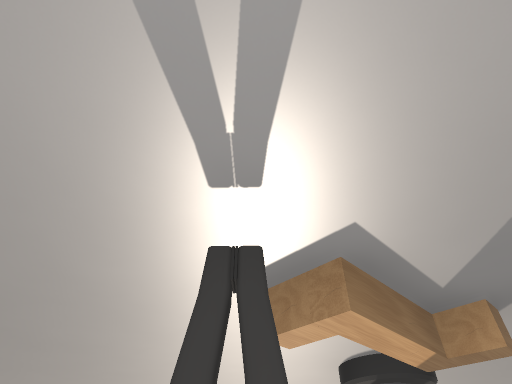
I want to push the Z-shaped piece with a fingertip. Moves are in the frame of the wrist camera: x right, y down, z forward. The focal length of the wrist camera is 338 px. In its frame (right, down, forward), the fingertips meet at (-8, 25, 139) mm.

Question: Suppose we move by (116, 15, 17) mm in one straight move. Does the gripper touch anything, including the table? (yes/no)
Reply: no
